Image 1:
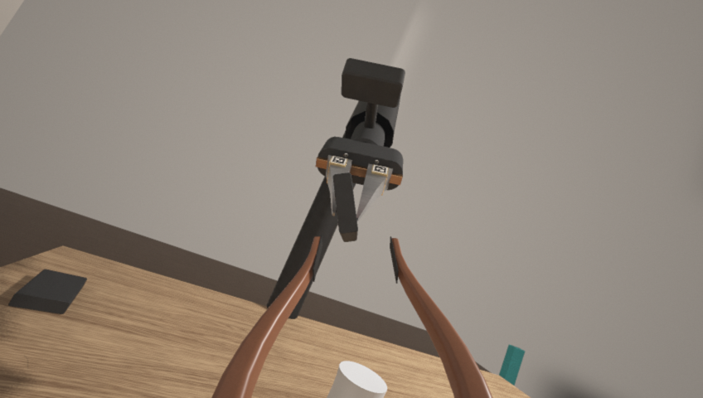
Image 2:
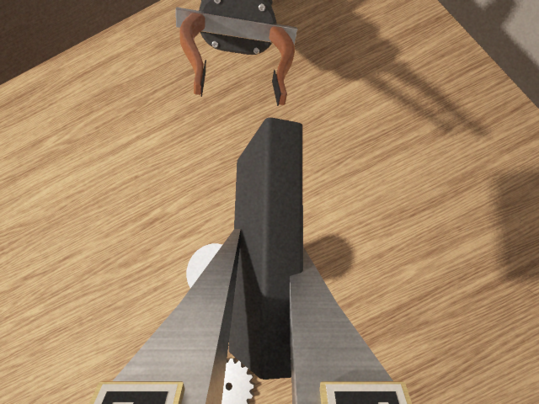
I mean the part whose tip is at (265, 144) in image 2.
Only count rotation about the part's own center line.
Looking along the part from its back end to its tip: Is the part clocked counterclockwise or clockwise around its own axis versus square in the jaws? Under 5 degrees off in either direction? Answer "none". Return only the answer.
Clockwise

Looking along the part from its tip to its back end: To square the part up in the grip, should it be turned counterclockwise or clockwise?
Clockwise

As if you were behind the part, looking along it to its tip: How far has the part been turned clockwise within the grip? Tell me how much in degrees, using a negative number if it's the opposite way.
20
